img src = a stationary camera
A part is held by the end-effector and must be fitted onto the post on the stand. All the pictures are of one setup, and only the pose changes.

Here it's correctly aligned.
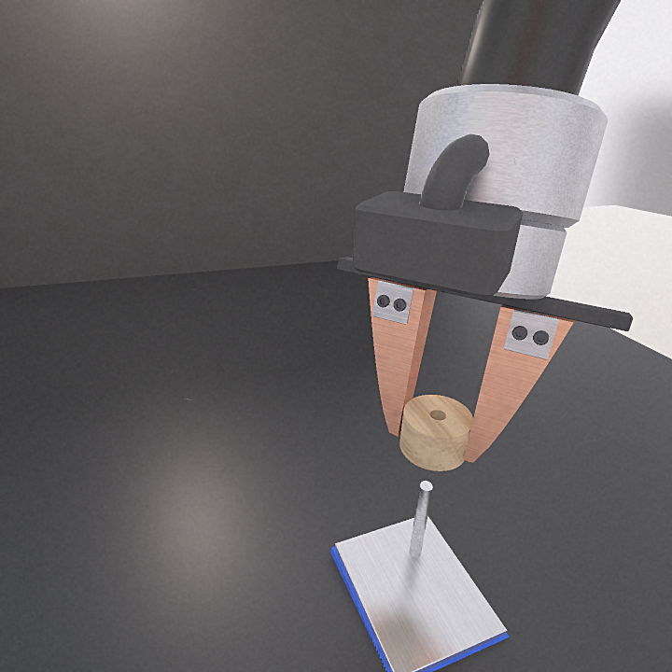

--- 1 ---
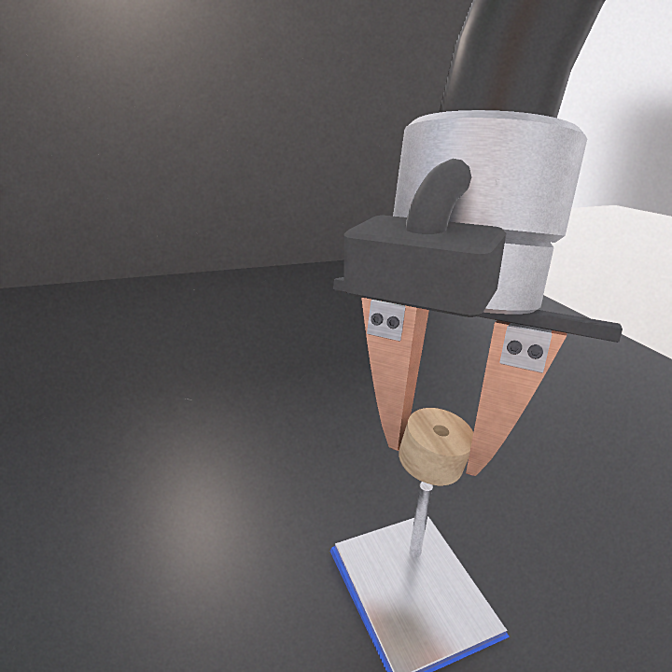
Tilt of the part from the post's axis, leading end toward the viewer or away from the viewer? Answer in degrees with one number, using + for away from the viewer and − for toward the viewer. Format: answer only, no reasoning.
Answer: 1

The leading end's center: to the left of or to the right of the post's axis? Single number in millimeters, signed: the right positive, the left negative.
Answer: 0.0

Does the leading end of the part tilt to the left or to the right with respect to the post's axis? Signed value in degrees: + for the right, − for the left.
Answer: -8

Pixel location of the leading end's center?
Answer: (430, 459)

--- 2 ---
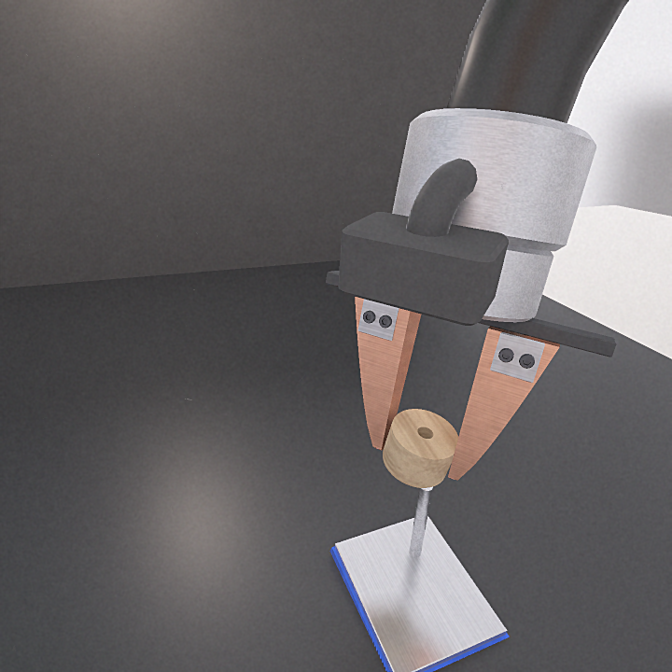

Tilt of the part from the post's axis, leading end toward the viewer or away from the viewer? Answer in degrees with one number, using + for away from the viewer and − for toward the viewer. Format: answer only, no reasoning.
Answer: 2

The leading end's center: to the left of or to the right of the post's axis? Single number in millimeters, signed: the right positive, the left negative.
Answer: -7.7

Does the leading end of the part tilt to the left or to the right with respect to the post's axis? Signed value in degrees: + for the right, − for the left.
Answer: -9

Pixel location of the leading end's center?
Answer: (414, 461)

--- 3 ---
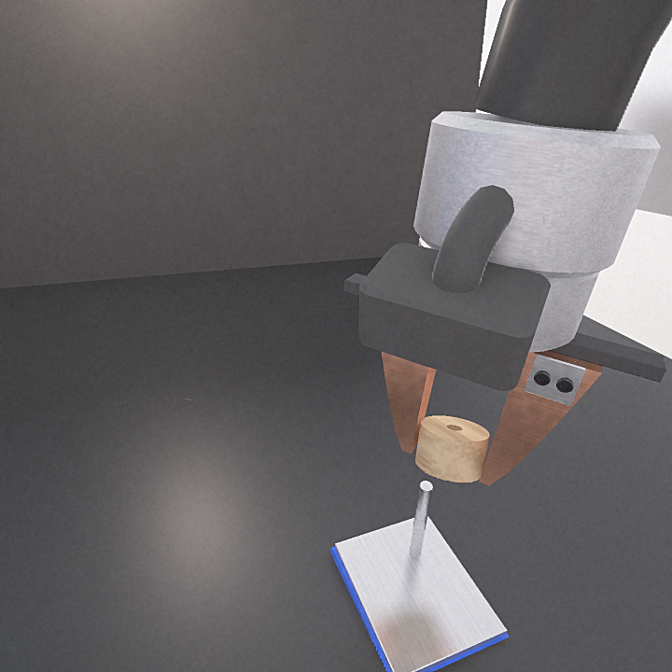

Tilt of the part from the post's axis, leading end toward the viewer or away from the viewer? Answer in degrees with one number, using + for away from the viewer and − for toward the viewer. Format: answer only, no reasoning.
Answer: -19

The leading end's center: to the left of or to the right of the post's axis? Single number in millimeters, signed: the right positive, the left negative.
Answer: 8.9

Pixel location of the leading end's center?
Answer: (448, 466)

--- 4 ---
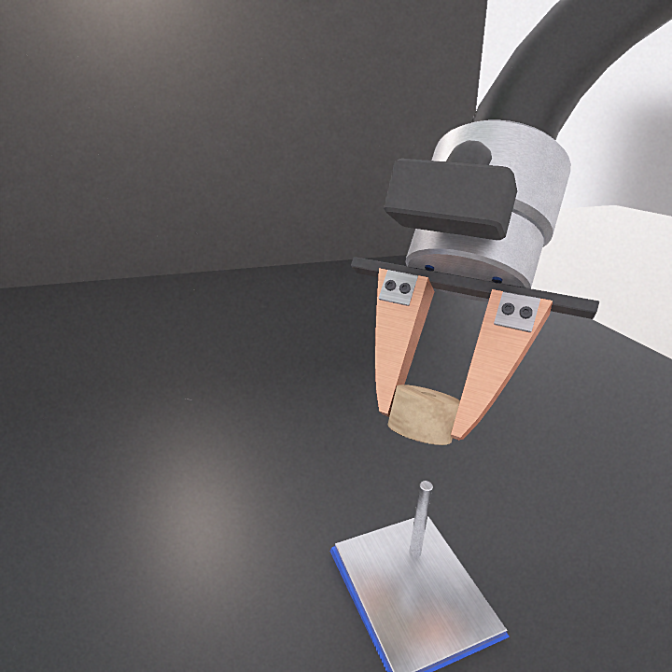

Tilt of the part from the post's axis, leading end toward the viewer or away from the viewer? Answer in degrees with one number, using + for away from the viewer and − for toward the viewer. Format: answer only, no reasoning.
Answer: -26

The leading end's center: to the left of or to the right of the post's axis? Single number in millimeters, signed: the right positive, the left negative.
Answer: -7.5

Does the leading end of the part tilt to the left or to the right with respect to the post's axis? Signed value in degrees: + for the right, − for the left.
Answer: -5

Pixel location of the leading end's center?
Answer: (419, 432)

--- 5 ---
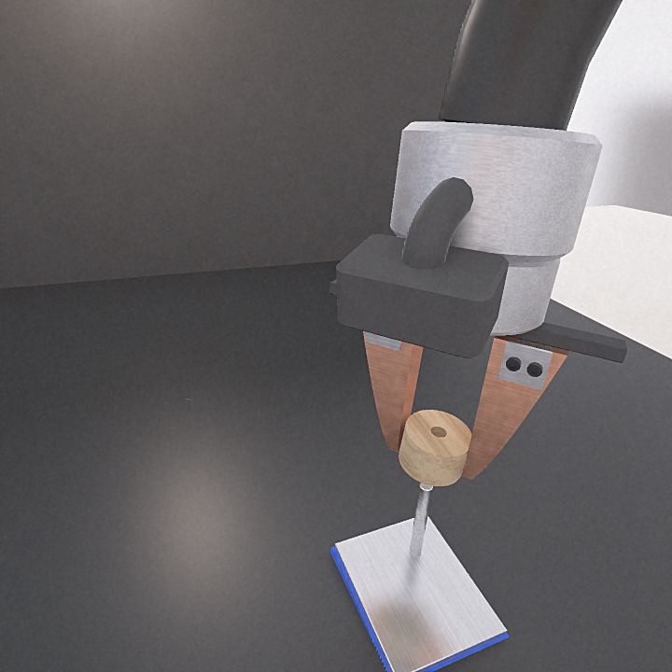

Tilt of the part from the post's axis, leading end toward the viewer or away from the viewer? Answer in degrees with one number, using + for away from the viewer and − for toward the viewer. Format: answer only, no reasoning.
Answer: 1

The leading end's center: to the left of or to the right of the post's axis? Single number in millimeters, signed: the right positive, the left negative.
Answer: 0.0

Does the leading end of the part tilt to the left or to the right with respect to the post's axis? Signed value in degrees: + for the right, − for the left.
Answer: -5

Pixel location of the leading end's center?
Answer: (430, 461)

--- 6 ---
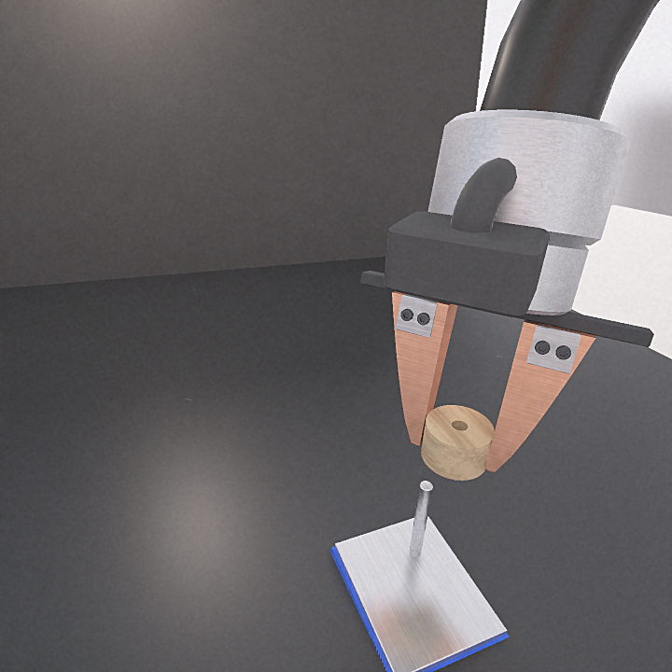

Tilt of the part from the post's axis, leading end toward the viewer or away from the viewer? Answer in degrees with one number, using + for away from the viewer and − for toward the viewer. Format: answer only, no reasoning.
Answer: 0

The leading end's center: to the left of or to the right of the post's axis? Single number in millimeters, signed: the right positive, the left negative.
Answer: 10.6

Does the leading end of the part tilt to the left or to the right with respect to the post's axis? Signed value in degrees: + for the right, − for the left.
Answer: 0

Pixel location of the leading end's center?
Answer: (453, 456)
